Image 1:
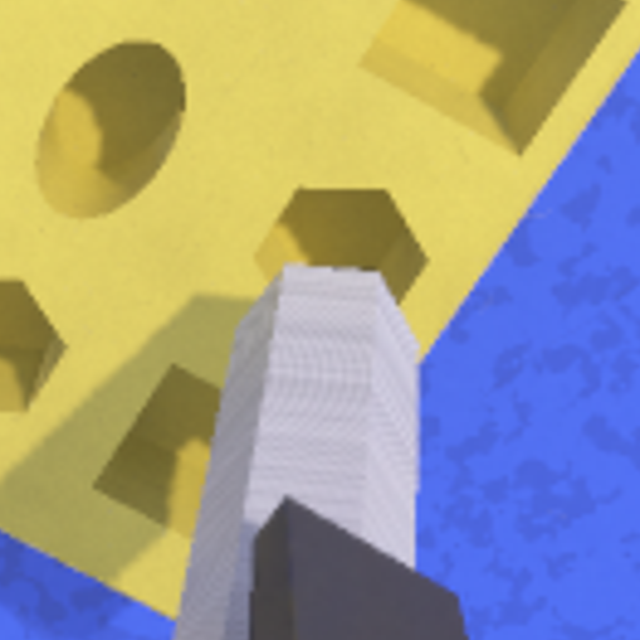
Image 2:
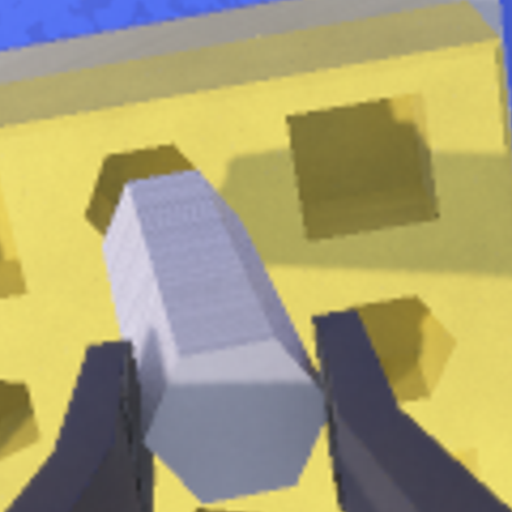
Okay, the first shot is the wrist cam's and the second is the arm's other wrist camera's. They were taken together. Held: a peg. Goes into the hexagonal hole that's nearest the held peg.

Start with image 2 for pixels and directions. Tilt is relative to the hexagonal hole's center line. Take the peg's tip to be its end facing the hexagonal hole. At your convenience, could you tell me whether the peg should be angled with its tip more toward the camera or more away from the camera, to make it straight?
Toward

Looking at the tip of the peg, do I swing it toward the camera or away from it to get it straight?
Toward

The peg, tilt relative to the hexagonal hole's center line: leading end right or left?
left

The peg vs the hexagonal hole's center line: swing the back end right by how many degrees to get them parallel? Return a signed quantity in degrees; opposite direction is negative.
-8

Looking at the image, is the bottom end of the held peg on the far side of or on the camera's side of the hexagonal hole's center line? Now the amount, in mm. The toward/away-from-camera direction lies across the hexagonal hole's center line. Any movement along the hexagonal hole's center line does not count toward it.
camera's side, 1.1 mm

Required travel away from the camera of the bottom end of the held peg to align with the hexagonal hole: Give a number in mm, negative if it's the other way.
1.1
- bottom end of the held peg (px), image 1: (327, 335)
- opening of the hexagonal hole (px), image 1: (340, 259)
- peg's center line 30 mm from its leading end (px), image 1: (311, 478)
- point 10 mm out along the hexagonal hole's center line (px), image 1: (342, 289)
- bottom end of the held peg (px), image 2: (172, 233)
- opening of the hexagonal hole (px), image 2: (151, 205)
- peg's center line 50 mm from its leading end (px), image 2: (213, 352)
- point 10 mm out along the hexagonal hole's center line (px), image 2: (149, 224)
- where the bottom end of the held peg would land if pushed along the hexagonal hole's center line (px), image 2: (173, 201)
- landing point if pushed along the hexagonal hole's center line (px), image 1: (325, 282)
